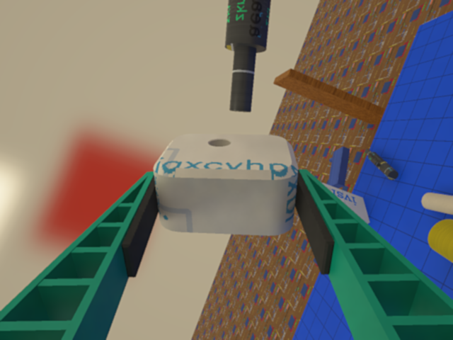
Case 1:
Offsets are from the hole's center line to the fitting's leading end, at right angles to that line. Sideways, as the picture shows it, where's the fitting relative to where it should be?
Too far right
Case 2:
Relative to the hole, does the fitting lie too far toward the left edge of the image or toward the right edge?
It lies too far toward the right edge.
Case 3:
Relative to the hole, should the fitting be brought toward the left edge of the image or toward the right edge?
It should be brought toward the left edge.
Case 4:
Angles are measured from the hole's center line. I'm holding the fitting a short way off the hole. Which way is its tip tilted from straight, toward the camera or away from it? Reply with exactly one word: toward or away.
toward
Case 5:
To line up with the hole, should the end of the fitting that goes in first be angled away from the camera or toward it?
away
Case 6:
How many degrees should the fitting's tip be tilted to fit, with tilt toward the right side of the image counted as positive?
5°
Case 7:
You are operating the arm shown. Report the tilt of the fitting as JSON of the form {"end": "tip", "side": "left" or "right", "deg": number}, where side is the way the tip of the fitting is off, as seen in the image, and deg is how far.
{"end": "tip", "side": "left", "deg": 5}
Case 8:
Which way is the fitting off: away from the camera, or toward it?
toward
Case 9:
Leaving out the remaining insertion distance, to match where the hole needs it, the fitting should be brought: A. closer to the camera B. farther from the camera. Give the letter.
B
